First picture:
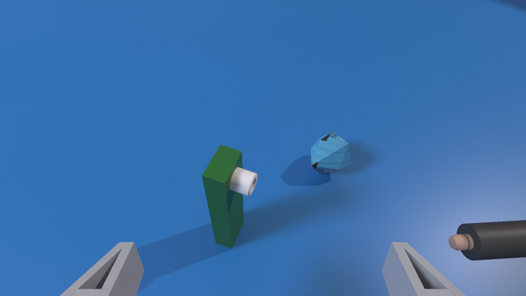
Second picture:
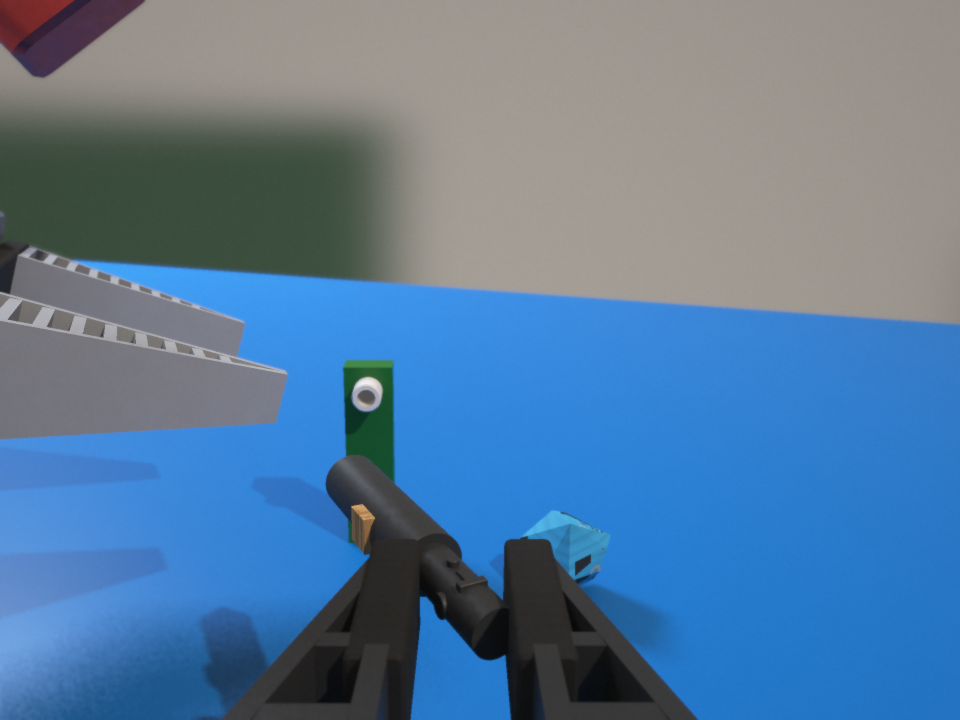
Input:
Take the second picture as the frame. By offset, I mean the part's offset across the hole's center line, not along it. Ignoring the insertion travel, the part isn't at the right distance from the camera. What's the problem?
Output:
It's too close to the camera.

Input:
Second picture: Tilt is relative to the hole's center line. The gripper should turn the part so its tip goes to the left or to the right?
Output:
So the tip goes to the right.

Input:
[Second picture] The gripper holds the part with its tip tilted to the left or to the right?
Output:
The tip is tilted to the left.

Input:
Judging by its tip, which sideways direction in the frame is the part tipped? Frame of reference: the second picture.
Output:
Left

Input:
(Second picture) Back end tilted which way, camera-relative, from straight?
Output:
Toward the camera.

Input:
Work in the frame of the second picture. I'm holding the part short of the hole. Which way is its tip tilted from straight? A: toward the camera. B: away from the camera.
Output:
B

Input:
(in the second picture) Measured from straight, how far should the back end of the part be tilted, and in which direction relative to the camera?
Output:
9°, away from the camera
